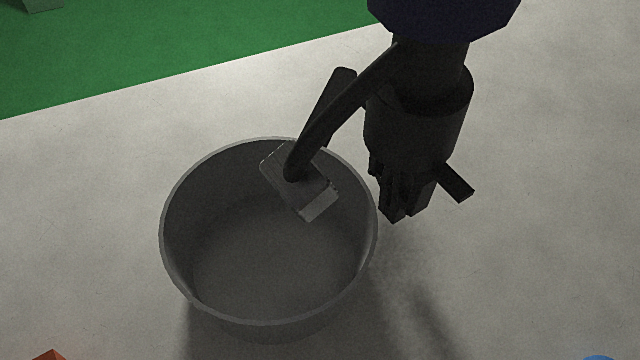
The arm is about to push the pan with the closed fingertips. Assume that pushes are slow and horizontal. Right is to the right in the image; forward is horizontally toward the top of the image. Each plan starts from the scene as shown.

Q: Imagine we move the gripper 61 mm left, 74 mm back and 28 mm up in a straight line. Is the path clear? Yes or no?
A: No

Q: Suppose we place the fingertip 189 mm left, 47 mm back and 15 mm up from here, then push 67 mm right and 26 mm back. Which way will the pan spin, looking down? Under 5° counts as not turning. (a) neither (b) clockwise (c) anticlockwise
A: c

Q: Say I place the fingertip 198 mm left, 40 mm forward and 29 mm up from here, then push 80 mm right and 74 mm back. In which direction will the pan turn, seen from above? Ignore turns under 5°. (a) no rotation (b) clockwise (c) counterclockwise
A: c

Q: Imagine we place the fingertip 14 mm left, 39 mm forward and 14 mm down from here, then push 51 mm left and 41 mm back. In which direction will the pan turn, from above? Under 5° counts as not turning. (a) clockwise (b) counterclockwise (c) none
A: c

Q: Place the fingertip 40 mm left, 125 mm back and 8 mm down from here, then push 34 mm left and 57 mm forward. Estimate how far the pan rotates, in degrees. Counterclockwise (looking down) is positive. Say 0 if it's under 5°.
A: 0

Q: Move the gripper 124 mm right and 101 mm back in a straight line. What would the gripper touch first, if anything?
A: Nothing
